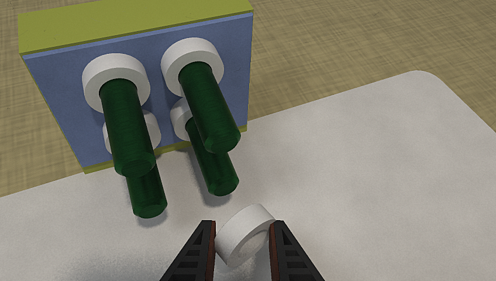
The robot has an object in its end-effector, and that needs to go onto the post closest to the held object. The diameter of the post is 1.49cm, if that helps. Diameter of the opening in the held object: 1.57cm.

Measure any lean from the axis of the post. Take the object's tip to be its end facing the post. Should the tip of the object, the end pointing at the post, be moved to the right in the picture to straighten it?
Yes

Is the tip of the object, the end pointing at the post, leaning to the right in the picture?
No

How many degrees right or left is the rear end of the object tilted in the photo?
19.3° right.

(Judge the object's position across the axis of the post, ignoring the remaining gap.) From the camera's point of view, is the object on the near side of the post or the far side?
The near side.

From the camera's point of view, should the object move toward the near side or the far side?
Toward the far side.

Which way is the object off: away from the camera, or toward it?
toward
